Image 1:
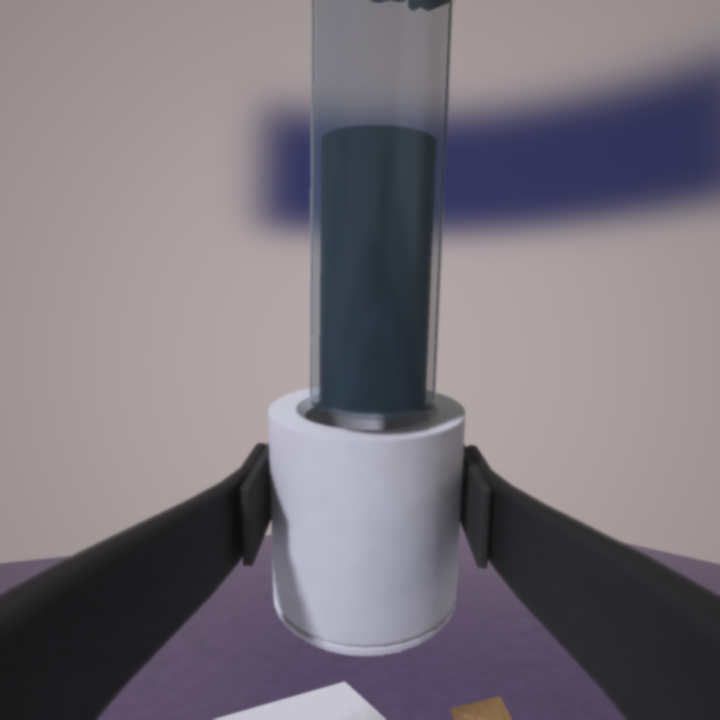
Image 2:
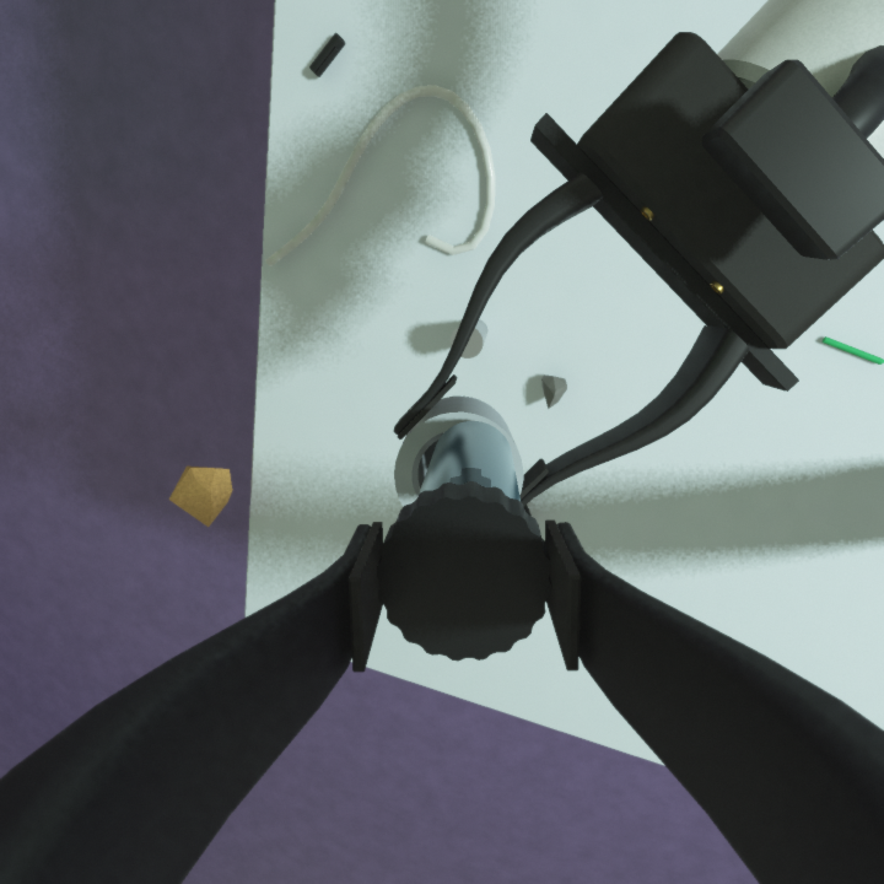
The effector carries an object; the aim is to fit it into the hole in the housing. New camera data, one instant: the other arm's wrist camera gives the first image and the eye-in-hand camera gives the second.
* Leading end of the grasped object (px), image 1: (372, 405)
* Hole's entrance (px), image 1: (366, 406)
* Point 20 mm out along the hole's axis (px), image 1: (367, 322)
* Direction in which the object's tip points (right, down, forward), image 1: [-0.02, 0.99, 0.15]
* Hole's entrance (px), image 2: (458, 476)
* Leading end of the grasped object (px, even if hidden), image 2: (472, 459)
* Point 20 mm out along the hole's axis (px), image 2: (458, 491)
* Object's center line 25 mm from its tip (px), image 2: (471, 478)
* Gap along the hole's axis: 2.9 mm
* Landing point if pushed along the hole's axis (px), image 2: (472, 457)
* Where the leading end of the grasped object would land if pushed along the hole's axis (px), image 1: (372, 417)
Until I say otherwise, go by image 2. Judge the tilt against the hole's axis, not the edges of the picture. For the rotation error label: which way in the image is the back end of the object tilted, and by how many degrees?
Left, 2°
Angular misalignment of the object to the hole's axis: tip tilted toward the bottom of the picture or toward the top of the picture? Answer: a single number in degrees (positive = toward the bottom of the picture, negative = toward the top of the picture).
-1
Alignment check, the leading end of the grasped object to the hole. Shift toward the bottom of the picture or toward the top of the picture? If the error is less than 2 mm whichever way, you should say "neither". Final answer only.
Down
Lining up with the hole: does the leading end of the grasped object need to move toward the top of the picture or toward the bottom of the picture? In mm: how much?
6.8 mm down
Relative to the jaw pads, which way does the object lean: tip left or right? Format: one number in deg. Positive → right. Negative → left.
+2
